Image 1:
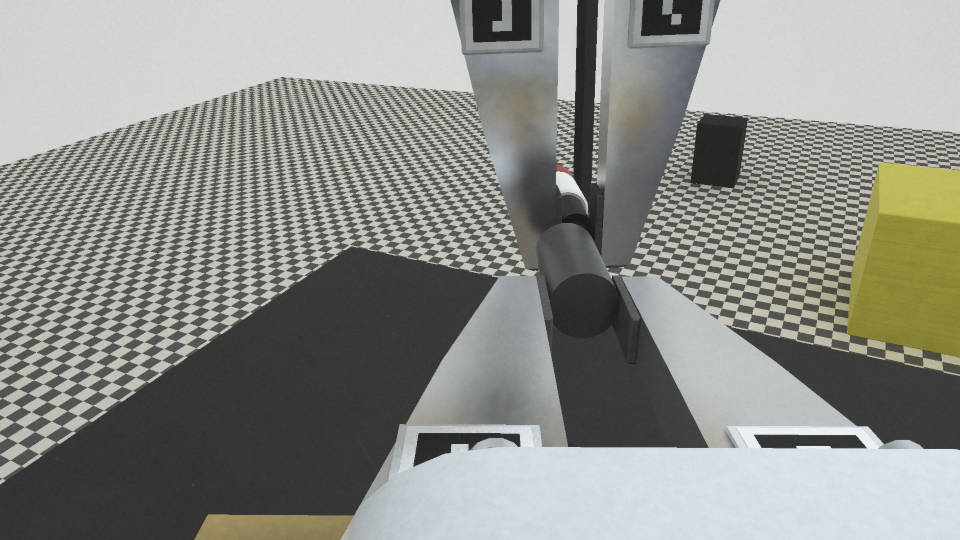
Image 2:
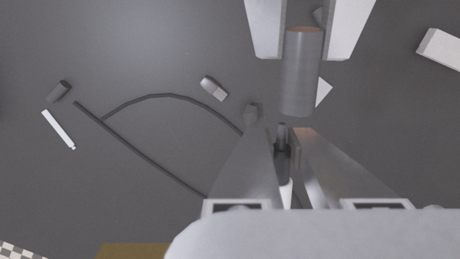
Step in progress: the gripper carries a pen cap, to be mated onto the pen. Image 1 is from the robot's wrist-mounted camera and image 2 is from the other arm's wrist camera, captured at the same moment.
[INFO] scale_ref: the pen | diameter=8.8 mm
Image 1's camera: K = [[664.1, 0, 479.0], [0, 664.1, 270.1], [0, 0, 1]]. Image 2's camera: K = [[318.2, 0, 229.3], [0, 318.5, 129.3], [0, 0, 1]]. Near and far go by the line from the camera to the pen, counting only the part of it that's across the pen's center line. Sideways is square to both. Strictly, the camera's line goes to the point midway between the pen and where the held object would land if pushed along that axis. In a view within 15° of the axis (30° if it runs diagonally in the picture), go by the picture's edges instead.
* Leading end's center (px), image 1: (564, 250)
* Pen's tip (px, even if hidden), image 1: (582, 242)
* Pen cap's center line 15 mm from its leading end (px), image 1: (574, 277)
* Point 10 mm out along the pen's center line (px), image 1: (589, 258)
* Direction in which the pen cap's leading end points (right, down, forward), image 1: [-0.01, -0.39, 0.92]
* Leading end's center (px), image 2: (296, 110)
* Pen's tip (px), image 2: (282, 123)
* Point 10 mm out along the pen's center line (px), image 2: (283, 98)
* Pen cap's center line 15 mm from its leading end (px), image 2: (300, 69)
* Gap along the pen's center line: 0.54 cm
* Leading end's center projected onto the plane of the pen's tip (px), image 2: (295, 123)
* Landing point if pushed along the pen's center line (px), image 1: (561, 242)
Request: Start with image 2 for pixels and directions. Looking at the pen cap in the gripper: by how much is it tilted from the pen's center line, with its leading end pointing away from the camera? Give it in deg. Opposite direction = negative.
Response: -1
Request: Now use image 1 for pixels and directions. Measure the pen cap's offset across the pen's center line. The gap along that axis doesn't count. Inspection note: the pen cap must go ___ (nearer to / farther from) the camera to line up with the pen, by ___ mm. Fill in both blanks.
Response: Farther from, 2.1 mm
